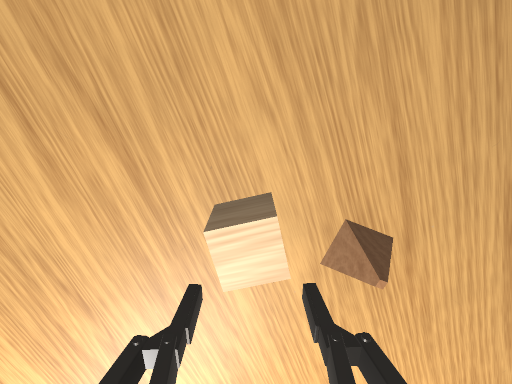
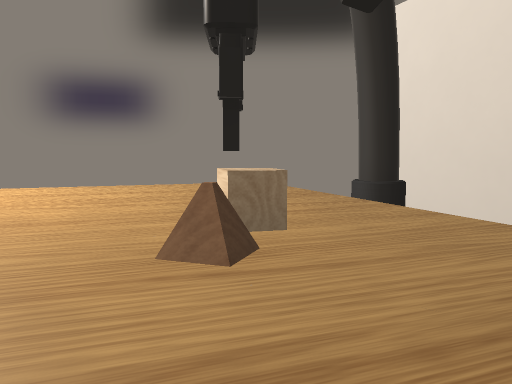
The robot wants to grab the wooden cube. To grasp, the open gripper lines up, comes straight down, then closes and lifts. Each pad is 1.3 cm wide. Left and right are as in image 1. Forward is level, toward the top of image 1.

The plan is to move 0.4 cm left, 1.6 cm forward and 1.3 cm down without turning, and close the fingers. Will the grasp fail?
Yes.

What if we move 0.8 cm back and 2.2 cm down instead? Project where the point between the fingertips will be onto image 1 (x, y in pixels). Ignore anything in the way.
(252, 279)

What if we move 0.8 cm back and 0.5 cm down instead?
(252, 295)

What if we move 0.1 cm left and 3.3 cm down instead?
(251, 262)

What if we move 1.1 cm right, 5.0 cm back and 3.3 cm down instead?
(265, 310)
